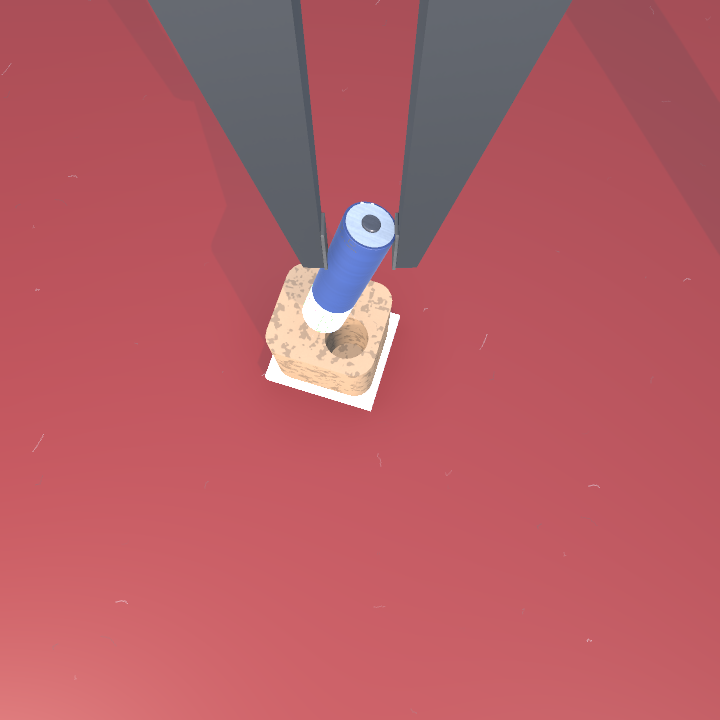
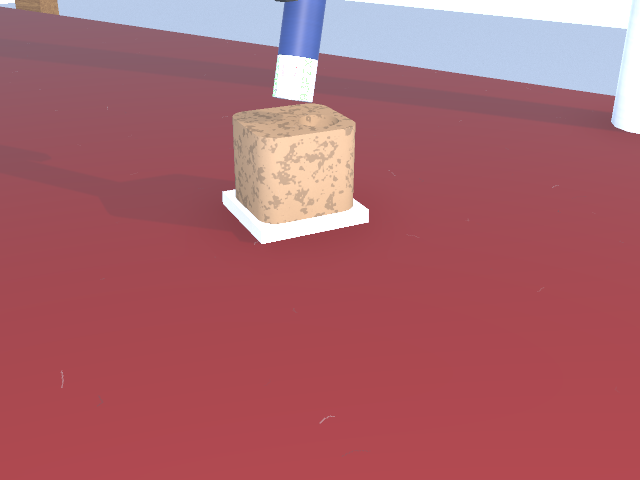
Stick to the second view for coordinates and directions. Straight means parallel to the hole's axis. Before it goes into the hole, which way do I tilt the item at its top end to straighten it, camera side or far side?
Camera side

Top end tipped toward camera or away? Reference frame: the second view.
away

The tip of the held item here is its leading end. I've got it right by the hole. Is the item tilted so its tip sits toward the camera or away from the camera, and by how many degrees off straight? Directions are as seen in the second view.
Tip toward the camera, 16°

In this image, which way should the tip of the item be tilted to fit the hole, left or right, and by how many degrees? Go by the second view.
Right, 8 degrees

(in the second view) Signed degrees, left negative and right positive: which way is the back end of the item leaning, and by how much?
+8°

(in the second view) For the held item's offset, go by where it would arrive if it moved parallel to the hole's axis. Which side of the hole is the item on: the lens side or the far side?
the lens side

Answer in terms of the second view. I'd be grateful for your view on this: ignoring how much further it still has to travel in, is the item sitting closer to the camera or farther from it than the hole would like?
closer

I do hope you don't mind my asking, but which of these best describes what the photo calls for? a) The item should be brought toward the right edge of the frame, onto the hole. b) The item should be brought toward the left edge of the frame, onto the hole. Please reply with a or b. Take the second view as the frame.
a
